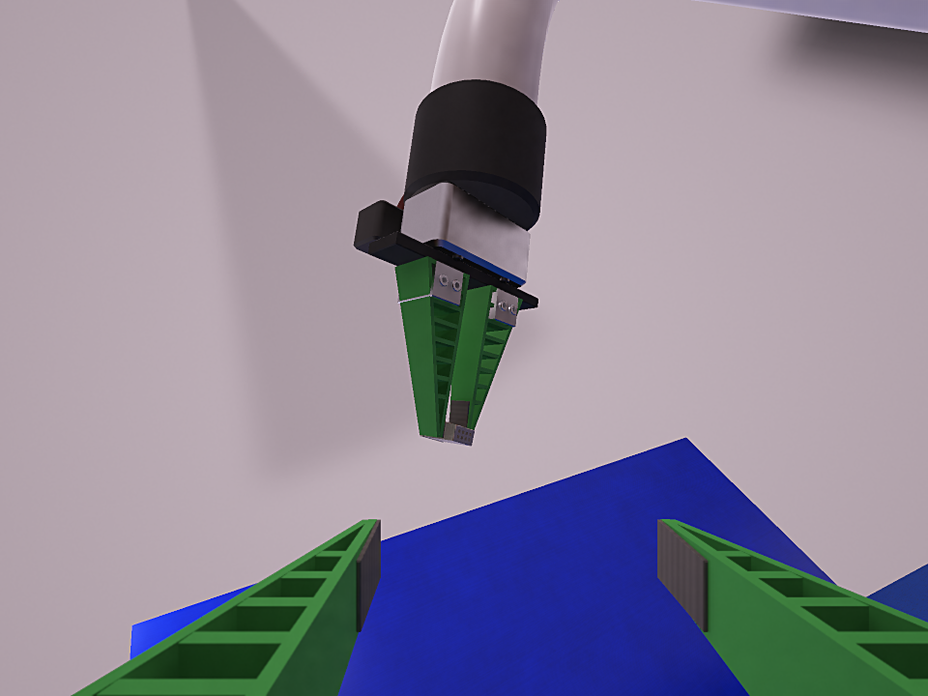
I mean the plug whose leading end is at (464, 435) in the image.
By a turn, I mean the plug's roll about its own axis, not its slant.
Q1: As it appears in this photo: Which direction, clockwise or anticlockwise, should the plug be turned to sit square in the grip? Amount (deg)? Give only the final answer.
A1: 8° anticlockwise
